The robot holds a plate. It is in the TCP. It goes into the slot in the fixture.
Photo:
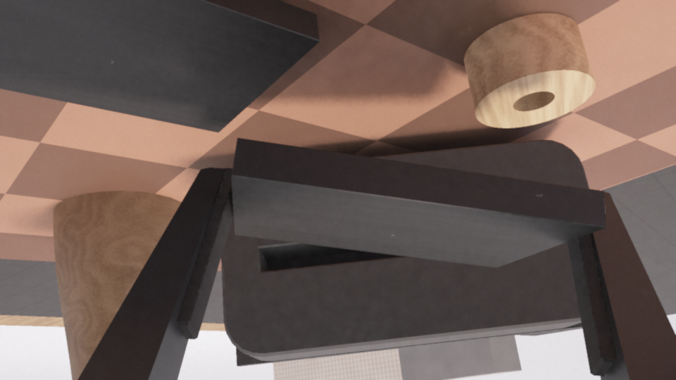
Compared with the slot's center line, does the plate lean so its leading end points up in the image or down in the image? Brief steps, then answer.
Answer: Leading end at [370, 238]
30 mm back along its center line: [404, 206]
If it were straight, that would be at [377, 196]
The difference has a component of 9.2 px down in the image
At about 5.08 px/mm, that's 9.2 / 5.08 = 1.8 mm
Its tail end leans asin(1.8 / 30) = 3° that way, so its leading end points up in the image
Answer: Up
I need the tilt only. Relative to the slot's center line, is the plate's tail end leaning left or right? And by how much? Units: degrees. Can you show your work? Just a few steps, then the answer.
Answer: Leading end at [370, 238]
30 mm back along its center line: [404, 206]
If it were straight, that would be at [377, 196]
The difference has a component of 26.2 px right
At about 5.37 px/mm, that's 26.2 / 5.37 = 4.9 mm
Its tail end leans asin(4.9 / 30) = 9° that way, so its leading end points left
Answer: 9° right
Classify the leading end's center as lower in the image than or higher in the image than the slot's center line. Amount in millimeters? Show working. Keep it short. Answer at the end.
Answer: Leading end at [370, 238], slot at [371, 247]
Gap along the axis ≈ 26.9 mm
Pushed straight in, it lands at [365, 263]
Its miss has a component of 16.1 px down in the image
Scale that way ≈ 3.49 px/mm
Offset = 16.1 / 3.49 = 4.6 mm
Answer: 4.6 mm lower
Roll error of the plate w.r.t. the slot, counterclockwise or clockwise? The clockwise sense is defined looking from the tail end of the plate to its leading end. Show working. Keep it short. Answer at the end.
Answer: Across its leading end, its midline runs from [237, 221] to [496, 254]
Matched to the slot, that would run from [235, 248] to [494, 229]
So it's rolled about 11° clockwise
Answer: Clockwise
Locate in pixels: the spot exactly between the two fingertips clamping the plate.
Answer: [397, 186]
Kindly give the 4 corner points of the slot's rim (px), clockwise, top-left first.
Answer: [258, 247], [478, 224], [483, 247], [260, 271]
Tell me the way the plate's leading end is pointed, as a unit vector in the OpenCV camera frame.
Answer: [-0.16, 0.28, 0.95]
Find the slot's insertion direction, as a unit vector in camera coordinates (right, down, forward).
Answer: [0.01, 0.34, 0.94]
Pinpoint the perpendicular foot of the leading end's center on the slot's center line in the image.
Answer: [376, 219]
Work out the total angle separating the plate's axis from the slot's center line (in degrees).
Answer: 10
